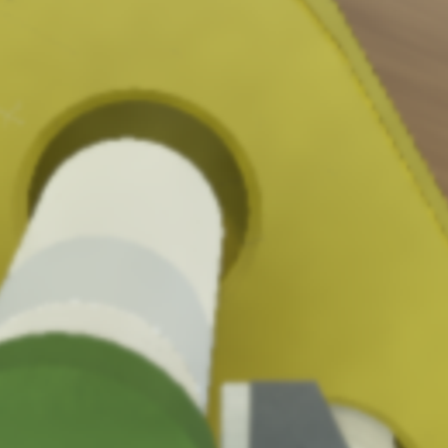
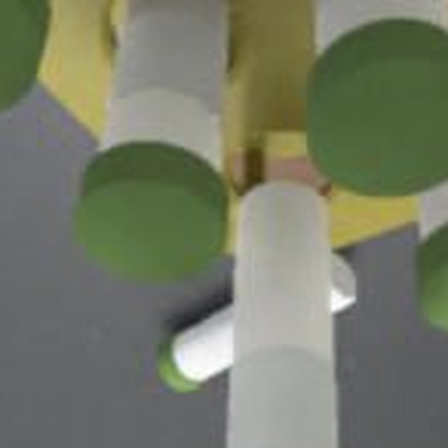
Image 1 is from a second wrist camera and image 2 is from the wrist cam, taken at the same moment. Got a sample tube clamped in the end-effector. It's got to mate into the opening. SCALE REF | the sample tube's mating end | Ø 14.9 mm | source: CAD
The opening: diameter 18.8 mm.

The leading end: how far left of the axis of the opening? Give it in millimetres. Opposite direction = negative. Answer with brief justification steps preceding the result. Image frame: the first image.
Leading end at (130,228), opening at (137,213)
Gap along the axis ≈ 6.7 mm
Pushed straight in, it lands at (135,209)
Its miss has a component of 2.0 px left
Scale that way ≈ 11.89 px/mm
Offset = 2.0 / 11.89 = 0.2 mm
Final answer: 0.2
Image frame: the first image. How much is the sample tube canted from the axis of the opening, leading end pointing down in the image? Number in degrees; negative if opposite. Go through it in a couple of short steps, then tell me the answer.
Leading end at (130,228)
50 mm back along its center line: (75,434)
If it were straight, that would be at (74,434)
The difference has a component of 0.2 px down in the image
At about 15.91 px/mm, that's 0.2 / 15.91 = 0.0 mm
Its back end leans asin(0.0 / 50) = 0° that way
Final answer: 0
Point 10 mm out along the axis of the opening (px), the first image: (129,243)
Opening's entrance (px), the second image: (281,178)
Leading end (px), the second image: (282,209)
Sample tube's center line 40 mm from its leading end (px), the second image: (282,424)
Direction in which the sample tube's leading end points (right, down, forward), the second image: [0.00, -0.84, 0.55]
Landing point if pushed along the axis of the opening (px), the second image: (282,180)
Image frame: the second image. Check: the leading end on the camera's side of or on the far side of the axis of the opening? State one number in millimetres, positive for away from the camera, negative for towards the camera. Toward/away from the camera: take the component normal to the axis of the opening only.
0.4
